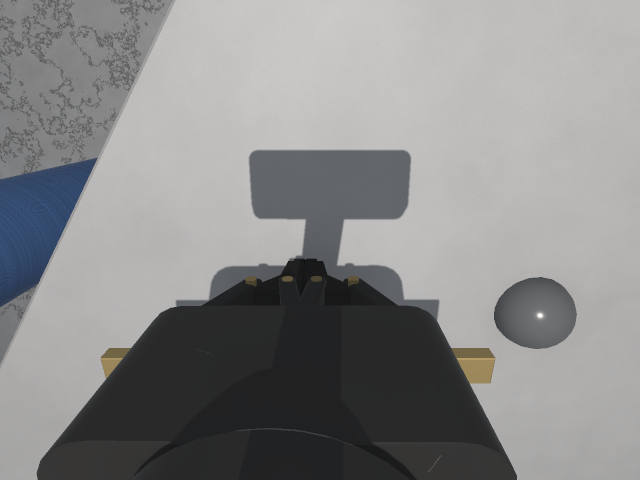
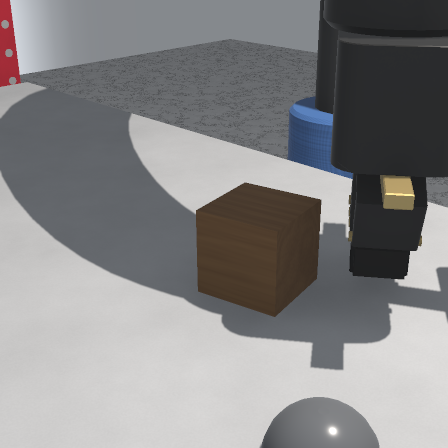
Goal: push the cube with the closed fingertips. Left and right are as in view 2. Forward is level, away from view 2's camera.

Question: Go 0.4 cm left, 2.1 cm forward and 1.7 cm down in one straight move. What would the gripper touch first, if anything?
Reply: The table
